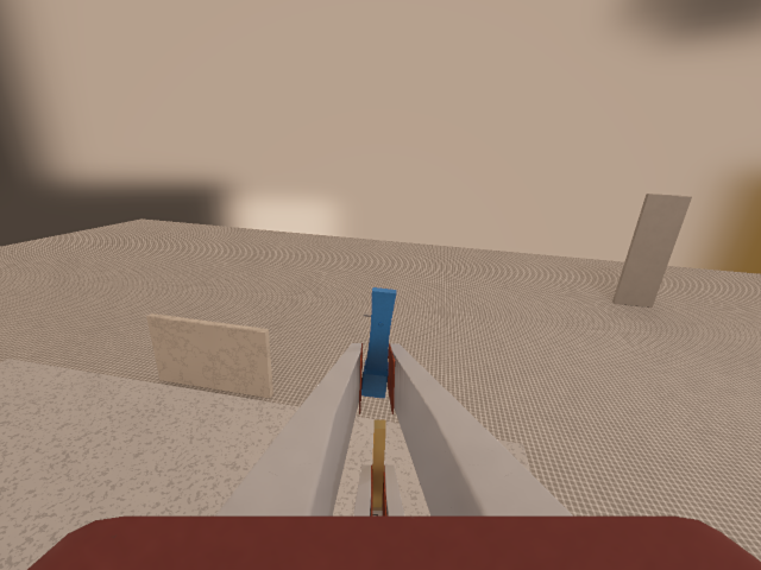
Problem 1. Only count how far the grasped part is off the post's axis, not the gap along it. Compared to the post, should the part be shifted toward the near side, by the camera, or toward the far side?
Toward the near side, 10.5 mm.
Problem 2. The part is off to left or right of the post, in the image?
Left
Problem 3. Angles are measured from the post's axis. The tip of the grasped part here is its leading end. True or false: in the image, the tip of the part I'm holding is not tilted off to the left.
False
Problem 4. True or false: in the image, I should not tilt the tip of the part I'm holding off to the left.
True
